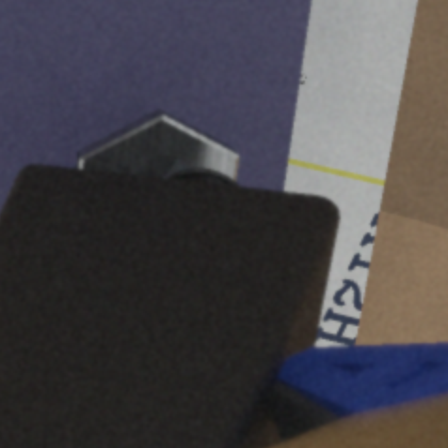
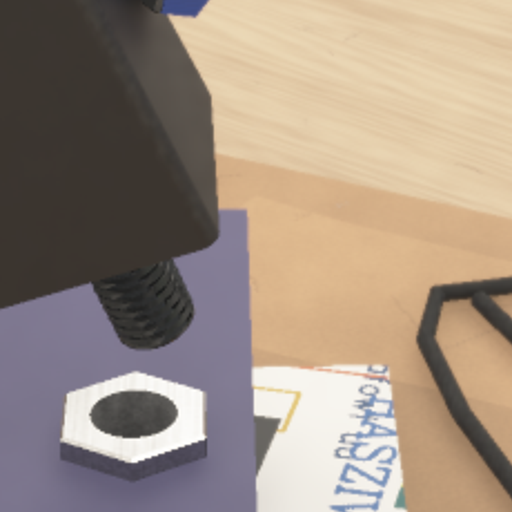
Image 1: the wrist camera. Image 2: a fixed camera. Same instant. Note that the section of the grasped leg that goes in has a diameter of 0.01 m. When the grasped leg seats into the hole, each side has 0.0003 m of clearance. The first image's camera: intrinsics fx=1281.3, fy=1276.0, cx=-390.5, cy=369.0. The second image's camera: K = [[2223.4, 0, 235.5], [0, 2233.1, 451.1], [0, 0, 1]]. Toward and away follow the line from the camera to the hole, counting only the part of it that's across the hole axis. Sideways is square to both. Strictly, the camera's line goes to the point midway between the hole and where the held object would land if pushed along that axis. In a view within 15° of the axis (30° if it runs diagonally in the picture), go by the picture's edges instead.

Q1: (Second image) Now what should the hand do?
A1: Tilt the grasped leg's tail end 19° right and 11° away from the camera, pivoting on its tip. Move the grasped leg 3.2 mm left and 2.7 mm toward the camera. Then slide it straight in.
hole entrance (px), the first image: (154, 198)
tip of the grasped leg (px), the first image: (200, 205)
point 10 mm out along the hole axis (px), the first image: (166, 227)
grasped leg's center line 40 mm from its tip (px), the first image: (104, 426)
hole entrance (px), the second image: (133, 413)
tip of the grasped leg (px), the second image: (157, 322)
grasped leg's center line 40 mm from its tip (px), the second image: (26, 58)
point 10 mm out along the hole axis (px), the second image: (130, 341)
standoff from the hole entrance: 10.9 mm
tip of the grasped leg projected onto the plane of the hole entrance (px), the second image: (160, 400)
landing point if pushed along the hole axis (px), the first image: (185, 175)

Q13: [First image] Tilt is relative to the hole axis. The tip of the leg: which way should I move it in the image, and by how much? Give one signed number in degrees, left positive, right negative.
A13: 22°

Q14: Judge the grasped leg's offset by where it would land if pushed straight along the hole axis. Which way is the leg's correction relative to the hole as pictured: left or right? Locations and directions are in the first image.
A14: Left

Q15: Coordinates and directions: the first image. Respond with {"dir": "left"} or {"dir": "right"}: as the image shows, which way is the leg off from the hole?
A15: {"dir": "right"}
